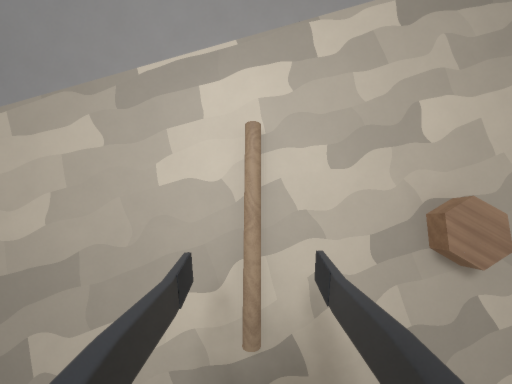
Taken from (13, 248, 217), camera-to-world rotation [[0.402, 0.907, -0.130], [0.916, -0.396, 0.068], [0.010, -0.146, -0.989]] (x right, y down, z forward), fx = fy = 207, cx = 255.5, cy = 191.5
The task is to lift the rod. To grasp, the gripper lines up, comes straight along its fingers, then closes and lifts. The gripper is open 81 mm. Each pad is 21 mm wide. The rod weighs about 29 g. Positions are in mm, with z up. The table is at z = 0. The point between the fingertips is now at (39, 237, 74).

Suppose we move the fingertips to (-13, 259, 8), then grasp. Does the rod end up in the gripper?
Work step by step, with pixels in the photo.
Open fingertips: (213, 195) and (292, 194)
Their height above the table: 8 mm
Way in: clear.
The fingers overlap it by 14 mm from their tips.
Width at the pads: 16 mm
Once gripped, the pads press on it head-on.
Weight: about 29 g
Center of mass: (252, 227)
The pads can hold that.
Answer: Yes

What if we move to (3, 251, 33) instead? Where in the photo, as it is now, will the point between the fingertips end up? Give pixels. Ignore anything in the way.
(252, 209)

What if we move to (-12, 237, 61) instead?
(226, 197)

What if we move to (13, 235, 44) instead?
(239, 228)

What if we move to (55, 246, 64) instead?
(275, 278)

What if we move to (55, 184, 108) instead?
(164, 359)

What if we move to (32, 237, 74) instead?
(249, 255)
